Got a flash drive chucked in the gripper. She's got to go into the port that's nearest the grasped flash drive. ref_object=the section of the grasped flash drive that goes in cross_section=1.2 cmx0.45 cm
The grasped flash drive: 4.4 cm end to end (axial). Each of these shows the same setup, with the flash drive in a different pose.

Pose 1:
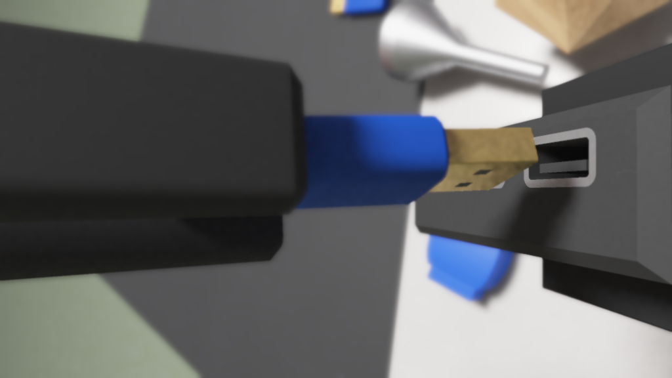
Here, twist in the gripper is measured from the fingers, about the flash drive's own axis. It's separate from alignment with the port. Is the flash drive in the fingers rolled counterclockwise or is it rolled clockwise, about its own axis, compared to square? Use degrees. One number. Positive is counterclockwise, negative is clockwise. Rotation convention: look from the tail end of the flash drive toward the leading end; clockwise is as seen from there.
-4
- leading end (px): (509, 160)
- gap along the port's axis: 8.0 mm

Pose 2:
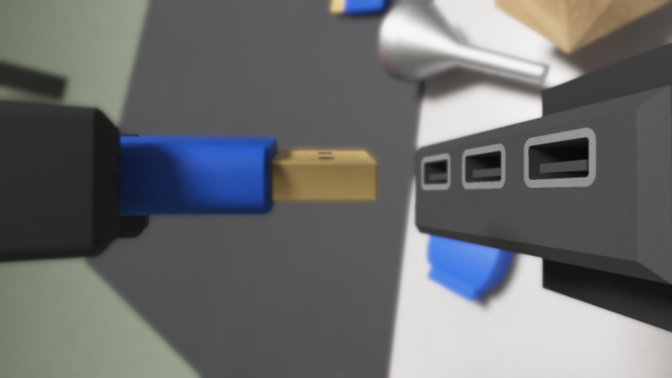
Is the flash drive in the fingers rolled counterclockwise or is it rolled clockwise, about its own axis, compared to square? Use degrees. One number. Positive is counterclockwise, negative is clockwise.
-11
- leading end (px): (371, 173)
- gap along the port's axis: 26.4 mm

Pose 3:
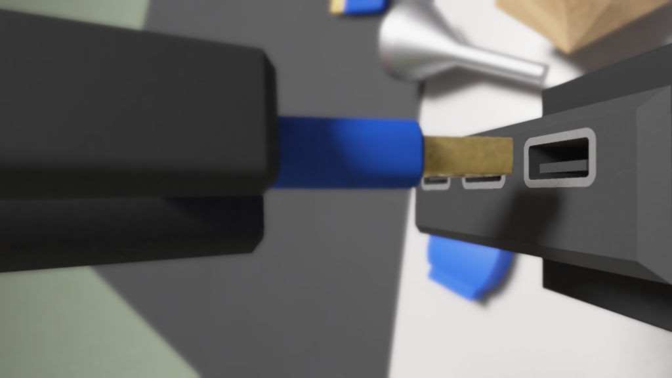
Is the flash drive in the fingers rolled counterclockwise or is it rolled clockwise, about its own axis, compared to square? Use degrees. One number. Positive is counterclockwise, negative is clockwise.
-22
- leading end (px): (488, 159)
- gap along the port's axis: 10.3 mm

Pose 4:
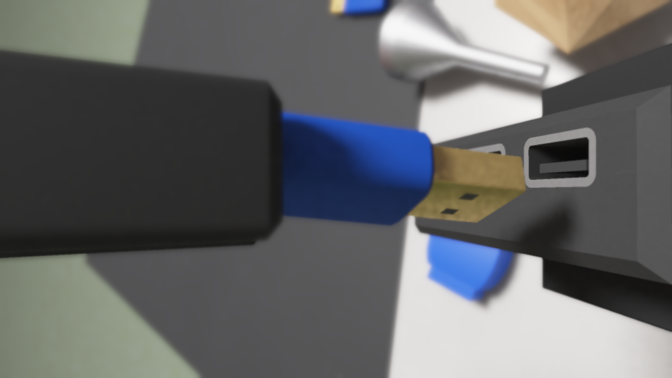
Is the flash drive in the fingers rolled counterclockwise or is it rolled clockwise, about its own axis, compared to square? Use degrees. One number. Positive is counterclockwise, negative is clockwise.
14
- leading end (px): (498, 192)
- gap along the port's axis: 10.1 mm

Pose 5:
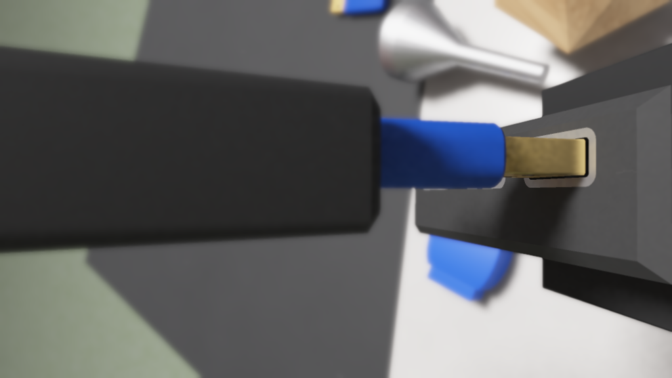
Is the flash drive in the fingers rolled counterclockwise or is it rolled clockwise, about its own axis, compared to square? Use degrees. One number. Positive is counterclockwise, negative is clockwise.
0
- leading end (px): (555, 160)
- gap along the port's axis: 0.1 mm

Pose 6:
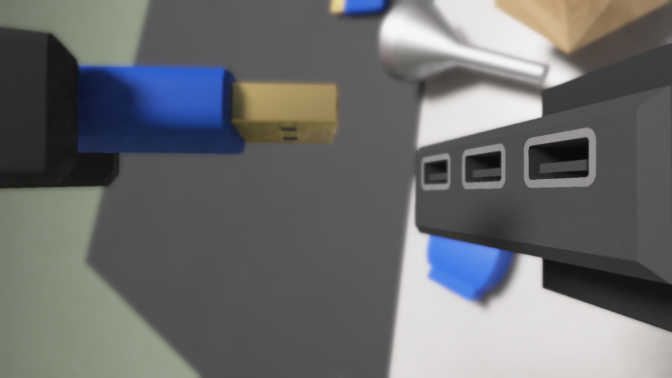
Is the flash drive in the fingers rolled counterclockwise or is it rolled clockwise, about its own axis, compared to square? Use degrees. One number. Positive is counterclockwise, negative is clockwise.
5
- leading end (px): (335, 116)
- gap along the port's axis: 30.8 mm

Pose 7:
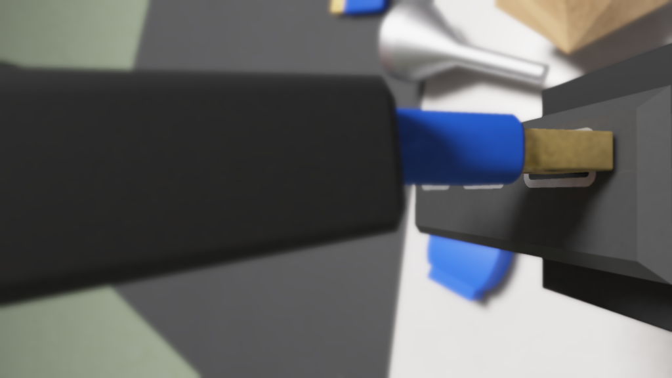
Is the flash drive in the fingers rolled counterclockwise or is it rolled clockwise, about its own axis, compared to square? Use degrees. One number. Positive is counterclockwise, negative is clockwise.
0
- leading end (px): (579, 154)
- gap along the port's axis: 0.4 mm

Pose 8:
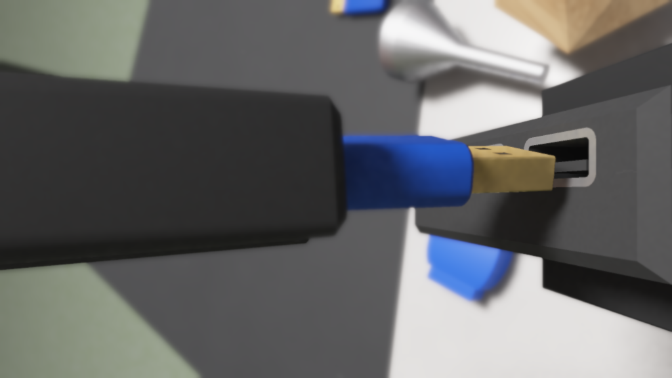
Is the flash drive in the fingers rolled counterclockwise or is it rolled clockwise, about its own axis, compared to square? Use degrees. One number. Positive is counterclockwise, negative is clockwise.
-20
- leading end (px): (528, 166)
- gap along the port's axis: 3.1 mm
